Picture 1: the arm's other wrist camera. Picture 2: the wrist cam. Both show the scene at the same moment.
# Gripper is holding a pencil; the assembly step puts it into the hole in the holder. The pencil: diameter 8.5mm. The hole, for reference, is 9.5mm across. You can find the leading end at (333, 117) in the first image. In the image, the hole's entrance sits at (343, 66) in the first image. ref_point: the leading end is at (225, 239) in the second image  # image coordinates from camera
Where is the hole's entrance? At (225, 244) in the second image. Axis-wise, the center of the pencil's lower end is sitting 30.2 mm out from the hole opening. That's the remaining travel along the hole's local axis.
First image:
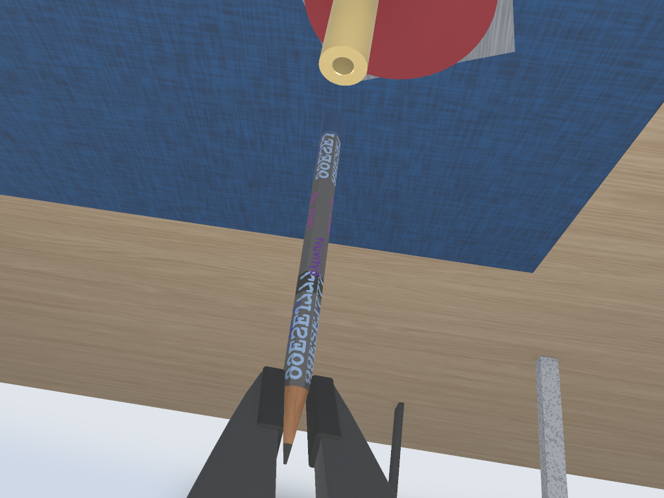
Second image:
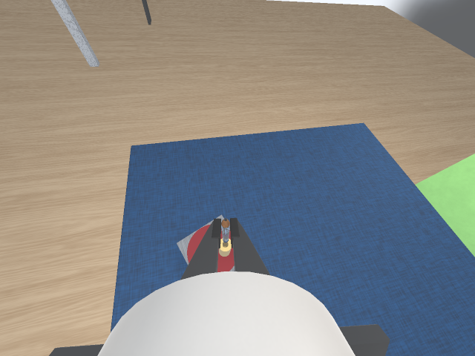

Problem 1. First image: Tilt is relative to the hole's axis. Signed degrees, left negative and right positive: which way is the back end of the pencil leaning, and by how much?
+2°

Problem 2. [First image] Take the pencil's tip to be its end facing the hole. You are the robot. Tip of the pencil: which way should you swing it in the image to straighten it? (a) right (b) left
a

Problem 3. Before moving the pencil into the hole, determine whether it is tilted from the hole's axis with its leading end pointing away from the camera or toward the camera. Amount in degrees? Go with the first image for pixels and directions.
Away, 5°
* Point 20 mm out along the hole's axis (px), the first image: (336, 98)
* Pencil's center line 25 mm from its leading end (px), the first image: (327, 160)
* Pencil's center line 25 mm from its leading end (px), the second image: (225, 237)
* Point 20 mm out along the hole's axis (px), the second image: (225, 241)
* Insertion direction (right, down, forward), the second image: [-0.09, 0.52, 0.85]
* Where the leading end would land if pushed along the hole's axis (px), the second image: (225, 243)
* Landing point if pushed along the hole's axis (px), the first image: (343, 68)
